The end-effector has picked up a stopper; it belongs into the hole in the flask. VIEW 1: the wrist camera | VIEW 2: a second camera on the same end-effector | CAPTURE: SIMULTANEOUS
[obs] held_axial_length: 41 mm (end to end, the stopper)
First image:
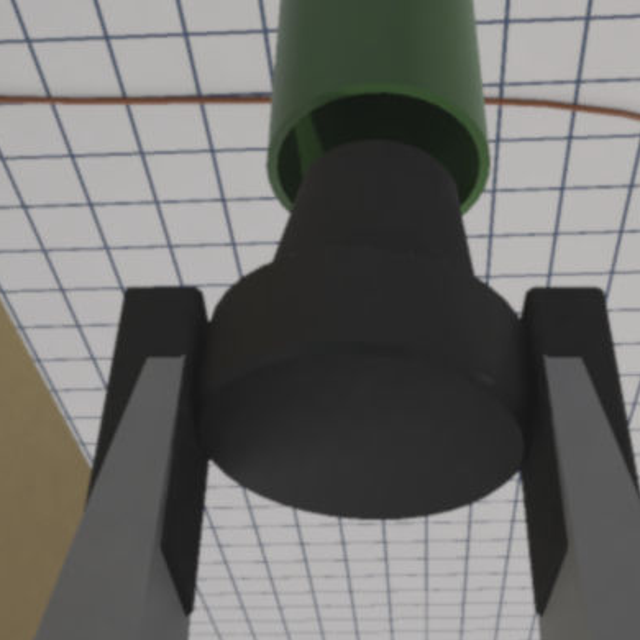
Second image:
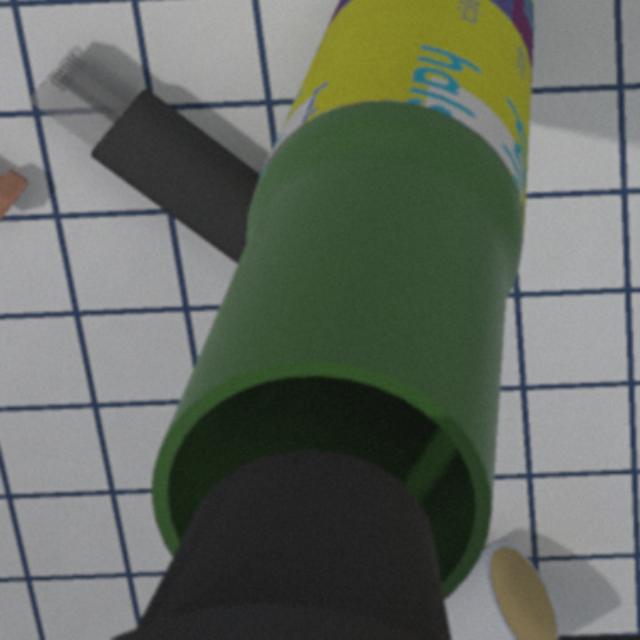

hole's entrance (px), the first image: [378, 170]
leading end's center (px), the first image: [378, 198]
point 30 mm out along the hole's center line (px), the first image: [380, 336]
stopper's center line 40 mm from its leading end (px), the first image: [360, 441]
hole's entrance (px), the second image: [322, 505]
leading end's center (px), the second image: [311, 550]
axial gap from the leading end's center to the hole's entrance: 6 mm
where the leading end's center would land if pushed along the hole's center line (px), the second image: [321, 506]
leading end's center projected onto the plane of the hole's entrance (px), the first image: [378, 169]

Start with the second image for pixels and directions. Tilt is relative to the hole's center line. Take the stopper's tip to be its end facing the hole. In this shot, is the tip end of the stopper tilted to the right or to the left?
It's tilted to the left.
